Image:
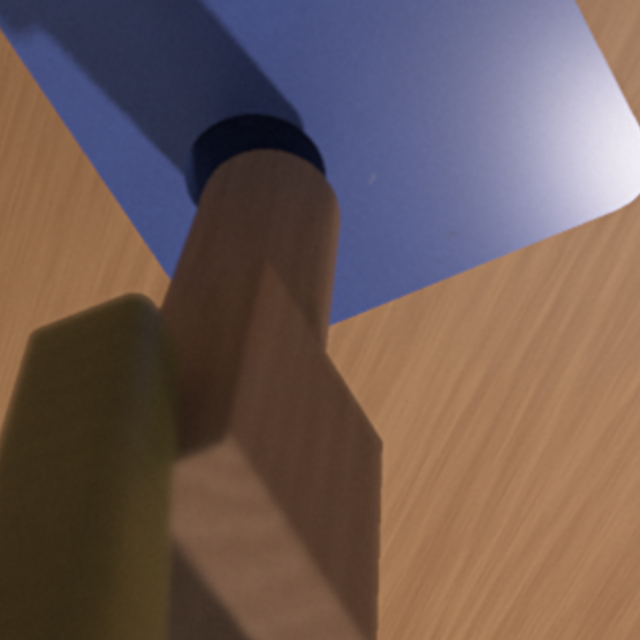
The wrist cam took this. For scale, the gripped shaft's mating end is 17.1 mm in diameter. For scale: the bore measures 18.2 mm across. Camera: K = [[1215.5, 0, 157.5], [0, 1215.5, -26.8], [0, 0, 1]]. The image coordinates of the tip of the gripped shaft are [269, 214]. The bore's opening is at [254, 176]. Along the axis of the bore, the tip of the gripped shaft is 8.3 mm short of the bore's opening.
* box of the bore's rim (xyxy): [184, 113, 325, 235]
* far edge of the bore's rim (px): [253, 235]
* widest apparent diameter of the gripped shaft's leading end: 141 px
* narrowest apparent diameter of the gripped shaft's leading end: 126 px
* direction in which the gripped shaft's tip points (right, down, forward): [0.19, -0.26, 0.95]
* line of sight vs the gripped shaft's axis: 27°
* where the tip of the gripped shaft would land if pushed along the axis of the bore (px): [270, 178]
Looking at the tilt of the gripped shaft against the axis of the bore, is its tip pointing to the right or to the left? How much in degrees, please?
right, 6°
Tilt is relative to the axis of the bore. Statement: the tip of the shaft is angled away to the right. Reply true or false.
true
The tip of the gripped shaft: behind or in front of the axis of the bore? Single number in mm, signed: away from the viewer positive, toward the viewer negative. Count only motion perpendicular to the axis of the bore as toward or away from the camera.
0
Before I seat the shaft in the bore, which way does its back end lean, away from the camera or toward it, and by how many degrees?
Toward the camera, by 7 degrees.
